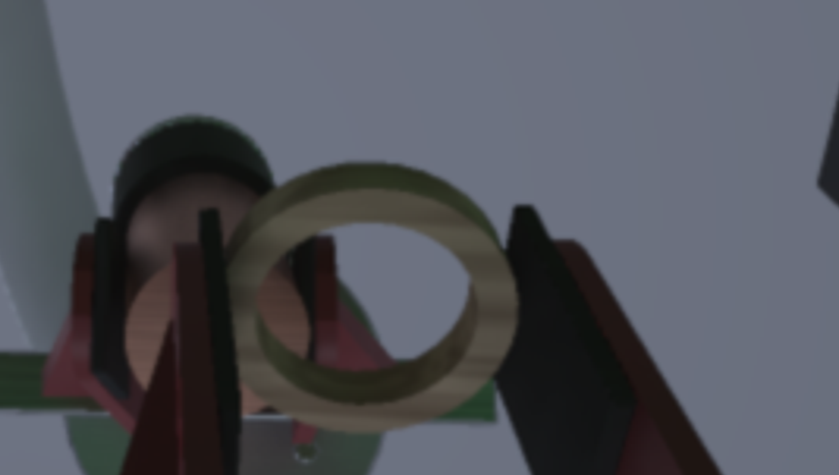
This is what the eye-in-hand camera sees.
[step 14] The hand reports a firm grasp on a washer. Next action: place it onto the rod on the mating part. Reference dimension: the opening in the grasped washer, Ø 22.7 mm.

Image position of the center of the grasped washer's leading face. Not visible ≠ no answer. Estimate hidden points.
(360, 285)
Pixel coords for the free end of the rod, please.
(217, 337)
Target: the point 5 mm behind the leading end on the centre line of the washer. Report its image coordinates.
(363, 312)
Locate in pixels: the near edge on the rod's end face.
(189, 255)
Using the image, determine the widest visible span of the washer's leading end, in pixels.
288
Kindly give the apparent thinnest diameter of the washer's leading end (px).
236
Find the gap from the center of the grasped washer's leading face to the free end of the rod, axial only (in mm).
11.8
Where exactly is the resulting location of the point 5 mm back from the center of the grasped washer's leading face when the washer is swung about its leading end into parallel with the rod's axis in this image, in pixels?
(369, 303)
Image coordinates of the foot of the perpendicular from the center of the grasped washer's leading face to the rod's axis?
(224, 380)
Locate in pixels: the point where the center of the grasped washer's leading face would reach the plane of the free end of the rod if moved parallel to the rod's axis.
(341, 249)
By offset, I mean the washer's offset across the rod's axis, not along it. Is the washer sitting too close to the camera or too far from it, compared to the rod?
Too close
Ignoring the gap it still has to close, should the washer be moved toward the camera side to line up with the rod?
No
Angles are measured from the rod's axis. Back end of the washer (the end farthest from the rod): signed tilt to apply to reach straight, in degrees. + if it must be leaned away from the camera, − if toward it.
-10°
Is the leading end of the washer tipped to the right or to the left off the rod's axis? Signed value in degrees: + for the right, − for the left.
9
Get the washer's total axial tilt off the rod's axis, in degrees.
14
